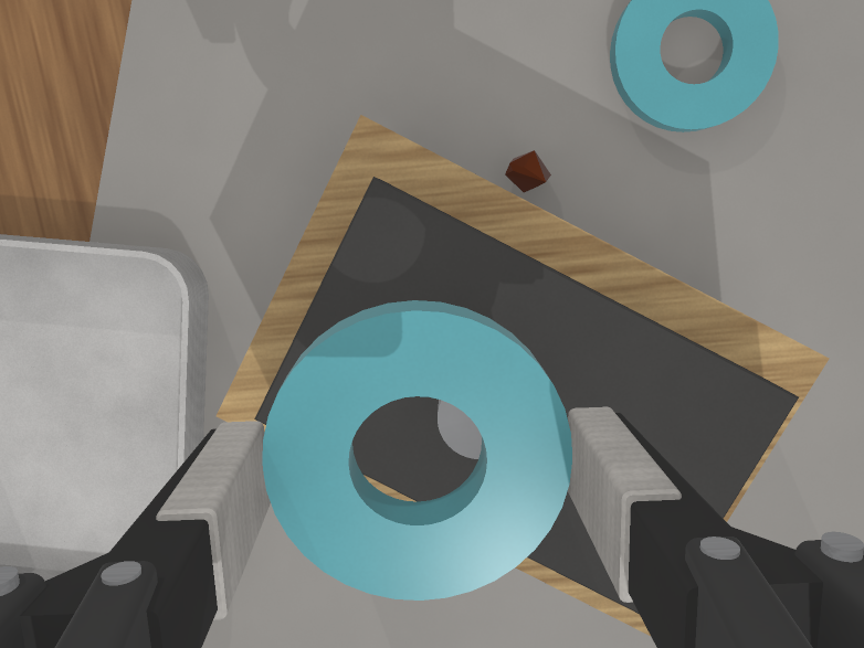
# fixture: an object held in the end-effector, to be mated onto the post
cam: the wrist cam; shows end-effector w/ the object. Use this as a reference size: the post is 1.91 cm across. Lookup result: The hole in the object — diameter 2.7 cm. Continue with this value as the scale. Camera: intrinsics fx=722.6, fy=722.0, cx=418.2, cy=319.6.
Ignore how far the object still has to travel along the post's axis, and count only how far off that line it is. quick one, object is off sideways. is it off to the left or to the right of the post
to the left

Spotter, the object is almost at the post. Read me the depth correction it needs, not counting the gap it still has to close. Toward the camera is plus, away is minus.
+1.9 mm

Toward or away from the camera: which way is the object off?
Away from the camera

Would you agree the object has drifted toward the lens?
No

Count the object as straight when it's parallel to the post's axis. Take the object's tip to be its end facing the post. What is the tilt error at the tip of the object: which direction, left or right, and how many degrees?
Left, 4°

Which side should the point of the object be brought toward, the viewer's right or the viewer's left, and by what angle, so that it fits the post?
The viewer's right, 4°

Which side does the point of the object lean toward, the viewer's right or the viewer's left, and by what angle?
The viewer's left, 4°

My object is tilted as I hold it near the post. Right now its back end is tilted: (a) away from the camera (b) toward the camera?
a

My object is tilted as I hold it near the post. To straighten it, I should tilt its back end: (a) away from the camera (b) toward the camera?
b
